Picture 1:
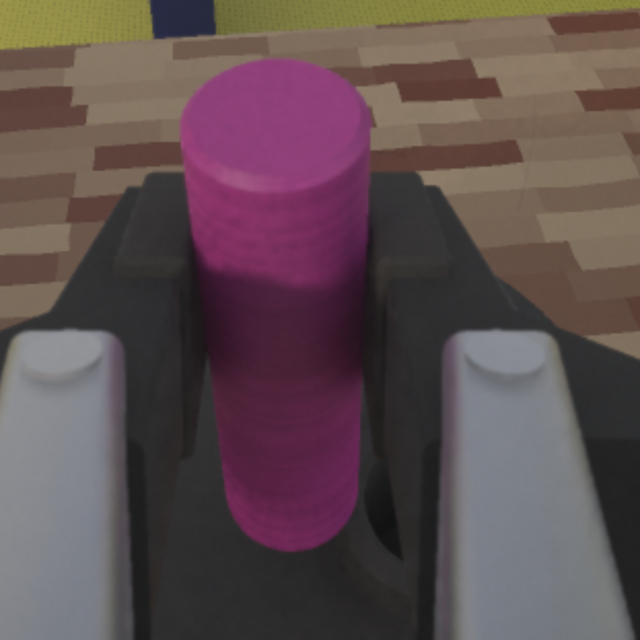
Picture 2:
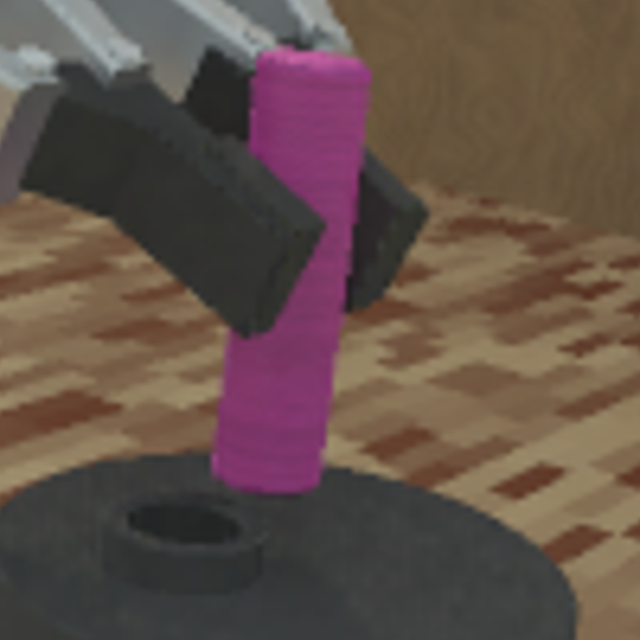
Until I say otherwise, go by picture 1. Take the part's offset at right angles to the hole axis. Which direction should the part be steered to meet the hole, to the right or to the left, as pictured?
It should be steered to the right.
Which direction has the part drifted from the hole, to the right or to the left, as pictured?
It has drifted to the left.
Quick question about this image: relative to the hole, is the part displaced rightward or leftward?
It's displaced leftward.
